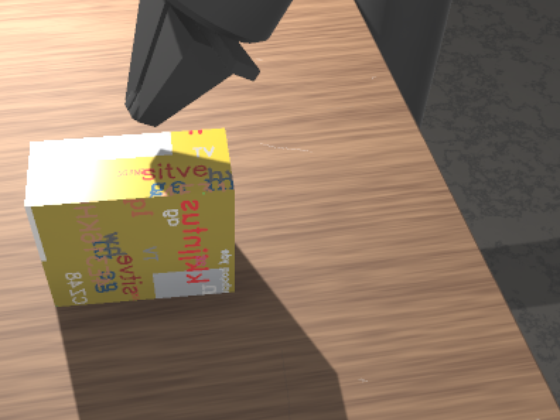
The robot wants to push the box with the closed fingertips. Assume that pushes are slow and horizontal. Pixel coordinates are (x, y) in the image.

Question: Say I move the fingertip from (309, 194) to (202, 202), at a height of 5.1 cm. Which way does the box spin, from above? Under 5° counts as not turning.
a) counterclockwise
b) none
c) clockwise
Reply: b

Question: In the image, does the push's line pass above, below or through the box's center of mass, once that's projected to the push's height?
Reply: Through it

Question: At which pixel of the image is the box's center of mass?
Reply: (137, 220)

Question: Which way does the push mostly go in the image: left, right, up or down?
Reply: left
